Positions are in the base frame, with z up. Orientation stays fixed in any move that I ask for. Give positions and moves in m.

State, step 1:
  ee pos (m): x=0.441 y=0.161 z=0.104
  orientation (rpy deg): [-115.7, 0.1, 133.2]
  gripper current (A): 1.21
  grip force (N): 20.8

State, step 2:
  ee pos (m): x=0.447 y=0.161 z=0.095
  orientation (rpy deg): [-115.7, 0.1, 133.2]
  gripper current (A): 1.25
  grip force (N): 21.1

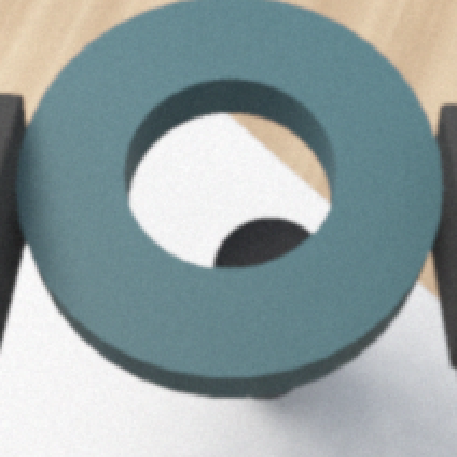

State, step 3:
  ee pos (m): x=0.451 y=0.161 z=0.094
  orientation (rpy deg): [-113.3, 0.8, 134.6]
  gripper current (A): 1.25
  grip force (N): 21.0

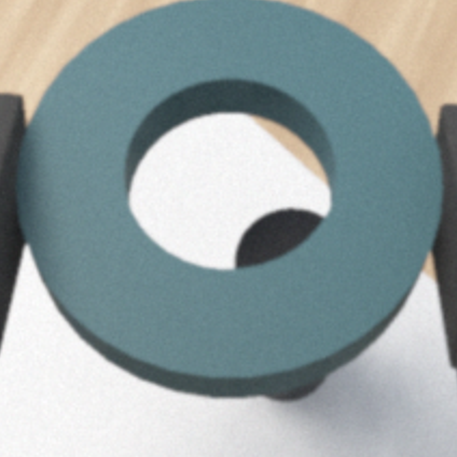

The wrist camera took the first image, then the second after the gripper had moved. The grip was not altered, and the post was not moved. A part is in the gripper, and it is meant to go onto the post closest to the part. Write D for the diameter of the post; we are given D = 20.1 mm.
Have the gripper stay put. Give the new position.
x=0.451 y=0.161 z=0.094
